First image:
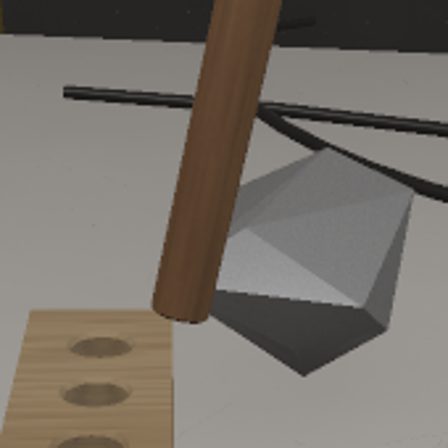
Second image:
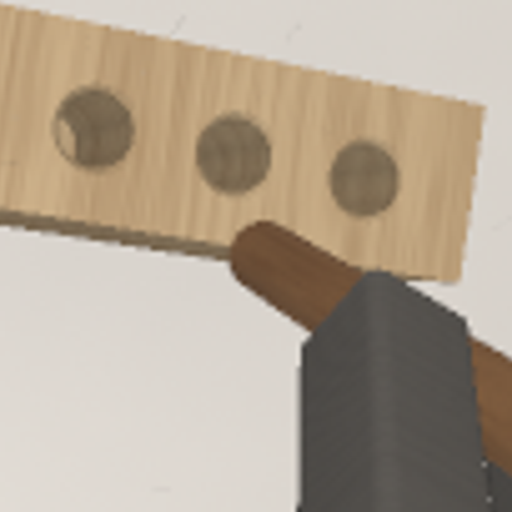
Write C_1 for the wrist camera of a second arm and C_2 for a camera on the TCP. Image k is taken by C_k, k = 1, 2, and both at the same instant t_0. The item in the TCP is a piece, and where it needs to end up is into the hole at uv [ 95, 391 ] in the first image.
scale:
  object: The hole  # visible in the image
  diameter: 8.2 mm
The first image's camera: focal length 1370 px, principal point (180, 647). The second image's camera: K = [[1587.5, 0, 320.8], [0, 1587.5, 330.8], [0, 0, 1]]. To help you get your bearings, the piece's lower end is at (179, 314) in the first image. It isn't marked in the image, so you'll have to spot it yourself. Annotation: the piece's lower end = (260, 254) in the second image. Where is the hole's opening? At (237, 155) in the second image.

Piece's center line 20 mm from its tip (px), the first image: (215, 150)
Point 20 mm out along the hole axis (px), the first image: (89, 236)
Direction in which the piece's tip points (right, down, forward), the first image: [-0.21, 0.85, 0.48]
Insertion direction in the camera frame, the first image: [0.00, 0.82, 0.57]
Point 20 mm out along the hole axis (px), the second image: (301, 144)
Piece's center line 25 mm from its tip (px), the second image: (362, 319)
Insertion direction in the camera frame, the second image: [-0.36, -0.05, 0.93]
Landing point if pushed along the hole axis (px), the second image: (231, 254)
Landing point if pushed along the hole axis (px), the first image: (179, 388)
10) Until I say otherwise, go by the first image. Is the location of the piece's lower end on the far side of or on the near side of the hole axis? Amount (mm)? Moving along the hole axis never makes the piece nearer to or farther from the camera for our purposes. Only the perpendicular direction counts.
Far side, 0.6 mm
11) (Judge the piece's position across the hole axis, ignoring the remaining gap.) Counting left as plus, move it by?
10.7 mm
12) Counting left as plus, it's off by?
-10.7 mm
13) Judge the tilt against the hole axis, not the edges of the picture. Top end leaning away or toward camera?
away
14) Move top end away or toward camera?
toward
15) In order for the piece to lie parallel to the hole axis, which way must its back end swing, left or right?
Left
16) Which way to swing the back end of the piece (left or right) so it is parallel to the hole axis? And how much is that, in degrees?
Left, 13 degrees
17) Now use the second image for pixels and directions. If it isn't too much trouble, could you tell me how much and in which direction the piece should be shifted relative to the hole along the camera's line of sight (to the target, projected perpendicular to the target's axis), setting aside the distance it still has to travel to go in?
1.6 mm away from the camera
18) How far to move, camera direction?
1.6 mm away from the camera.
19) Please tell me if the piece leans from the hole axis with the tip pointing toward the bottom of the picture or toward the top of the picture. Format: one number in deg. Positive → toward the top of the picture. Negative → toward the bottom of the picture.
13
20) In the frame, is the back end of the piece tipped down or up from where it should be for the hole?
down
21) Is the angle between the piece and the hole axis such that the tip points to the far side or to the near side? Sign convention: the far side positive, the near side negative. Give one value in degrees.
-2
